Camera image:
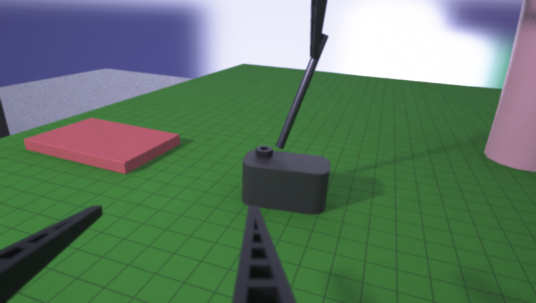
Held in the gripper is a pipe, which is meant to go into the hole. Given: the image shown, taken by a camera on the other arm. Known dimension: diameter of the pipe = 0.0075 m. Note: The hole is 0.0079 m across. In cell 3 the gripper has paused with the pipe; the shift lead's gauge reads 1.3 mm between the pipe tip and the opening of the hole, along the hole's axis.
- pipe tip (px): [279, 147]
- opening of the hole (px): [264, 148]
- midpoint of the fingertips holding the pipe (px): [313, 57]
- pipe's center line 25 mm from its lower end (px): [289, 121]
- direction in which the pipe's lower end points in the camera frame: [-0.35, 0.89, 0.29]
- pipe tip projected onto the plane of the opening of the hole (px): [279, 148]
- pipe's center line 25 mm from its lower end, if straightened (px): [281, 120]
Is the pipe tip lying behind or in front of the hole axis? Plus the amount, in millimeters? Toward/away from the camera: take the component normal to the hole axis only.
Hard to tell from this view: somewhere between 1.0 mm in front and 9.0 mm behind. I'd look again from closer, or from another side.
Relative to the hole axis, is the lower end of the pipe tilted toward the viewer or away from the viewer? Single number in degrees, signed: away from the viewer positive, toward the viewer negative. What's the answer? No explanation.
-5
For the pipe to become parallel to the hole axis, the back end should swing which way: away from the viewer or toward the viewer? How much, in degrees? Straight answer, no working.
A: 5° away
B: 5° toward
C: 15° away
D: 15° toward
B
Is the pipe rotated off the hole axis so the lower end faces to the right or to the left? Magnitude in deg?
left, 18°
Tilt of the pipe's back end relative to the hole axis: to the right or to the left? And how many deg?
right, 18°
